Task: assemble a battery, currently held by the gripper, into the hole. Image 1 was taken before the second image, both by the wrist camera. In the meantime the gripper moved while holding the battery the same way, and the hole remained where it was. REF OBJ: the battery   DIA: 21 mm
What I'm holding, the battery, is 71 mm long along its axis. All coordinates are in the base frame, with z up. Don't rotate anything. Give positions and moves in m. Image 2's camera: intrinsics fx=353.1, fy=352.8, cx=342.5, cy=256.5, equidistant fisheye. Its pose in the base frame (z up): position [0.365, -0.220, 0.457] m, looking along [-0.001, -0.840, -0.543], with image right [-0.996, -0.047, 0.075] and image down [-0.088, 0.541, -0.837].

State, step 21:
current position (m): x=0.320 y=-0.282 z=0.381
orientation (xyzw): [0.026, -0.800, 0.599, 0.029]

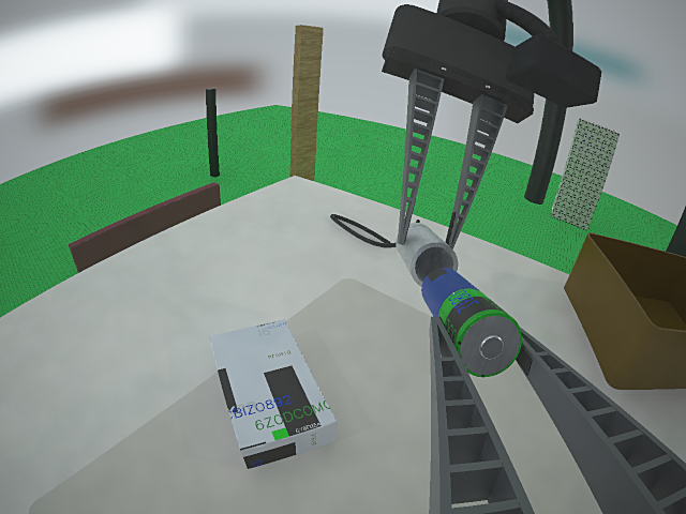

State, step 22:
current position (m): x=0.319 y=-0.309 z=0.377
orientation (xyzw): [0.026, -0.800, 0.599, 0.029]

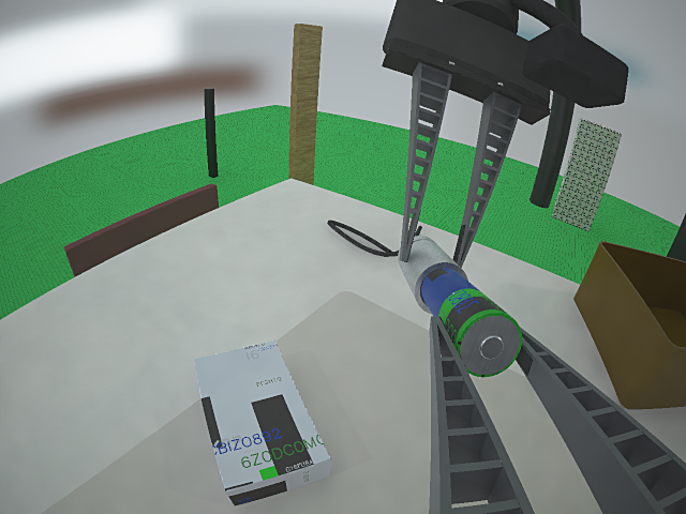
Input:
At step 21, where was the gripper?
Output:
x=0.320 y=-0.282 z=0.381
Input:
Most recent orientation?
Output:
[0.026, -0.800, 0.599, 0.029]
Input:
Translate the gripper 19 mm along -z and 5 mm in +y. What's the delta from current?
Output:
x=0.000 y=0.005 z=-0.019
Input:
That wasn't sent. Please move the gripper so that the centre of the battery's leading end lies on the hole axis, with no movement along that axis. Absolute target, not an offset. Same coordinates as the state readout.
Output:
x=0.318 y=-0.309 z=0.375
